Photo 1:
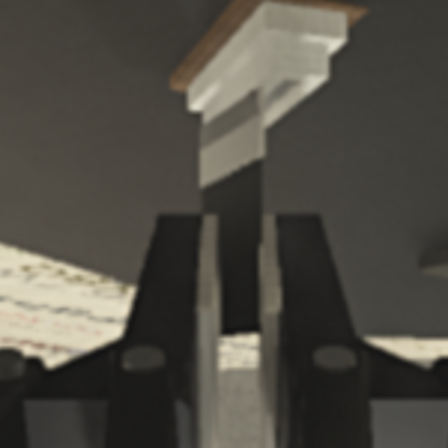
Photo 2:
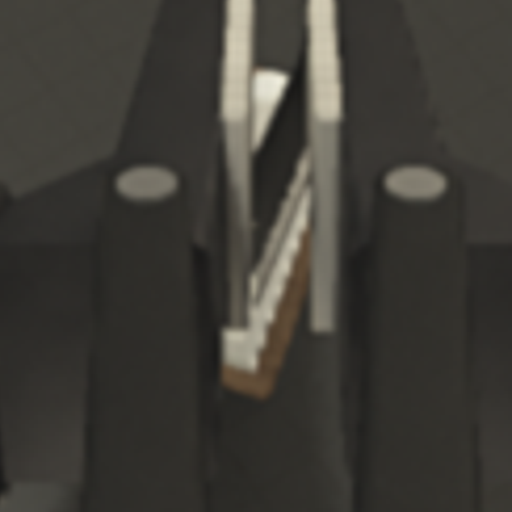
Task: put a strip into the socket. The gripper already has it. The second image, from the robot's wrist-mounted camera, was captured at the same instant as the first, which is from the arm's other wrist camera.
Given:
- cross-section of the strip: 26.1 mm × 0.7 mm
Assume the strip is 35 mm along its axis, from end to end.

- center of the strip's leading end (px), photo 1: (230, 108)
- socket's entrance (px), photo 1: (260, 109)
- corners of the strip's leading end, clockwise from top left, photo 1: (201, 126), (258, 86), (262, 87), (205, 126)
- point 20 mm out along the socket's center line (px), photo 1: (259, 236)
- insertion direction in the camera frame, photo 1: [0.01, -0.99, 0.14]
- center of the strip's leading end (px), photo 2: (292, 216)
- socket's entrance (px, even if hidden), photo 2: (254, 194)
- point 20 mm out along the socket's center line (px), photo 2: (253, 123)
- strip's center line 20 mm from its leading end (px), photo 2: (293, 135)
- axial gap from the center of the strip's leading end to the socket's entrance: 1 mm
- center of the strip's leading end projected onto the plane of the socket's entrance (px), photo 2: (292, 218)
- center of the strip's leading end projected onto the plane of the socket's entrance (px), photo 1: (230, 102)
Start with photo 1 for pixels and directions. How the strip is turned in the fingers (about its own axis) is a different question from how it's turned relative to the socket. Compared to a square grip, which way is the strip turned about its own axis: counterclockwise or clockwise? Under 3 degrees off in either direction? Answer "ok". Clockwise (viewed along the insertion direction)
clockwise
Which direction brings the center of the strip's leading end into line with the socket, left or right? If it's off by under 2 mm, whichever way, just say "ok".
right
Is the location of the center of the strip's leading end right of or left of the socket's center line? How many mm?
5 mm left
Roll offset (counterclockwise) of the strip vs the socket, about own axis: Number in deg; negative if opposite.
-2
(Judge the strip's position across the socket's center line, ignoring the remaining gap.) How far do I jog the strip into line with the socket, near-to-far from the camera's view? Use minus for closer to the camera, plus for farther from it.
+3 mm
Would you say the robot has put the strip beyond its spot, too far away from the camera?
No
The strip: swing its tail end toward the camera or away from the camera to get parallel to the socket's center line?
toward
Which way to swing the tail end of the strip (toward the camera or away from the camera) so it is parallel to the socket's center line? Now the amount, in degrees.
4 degrees toward
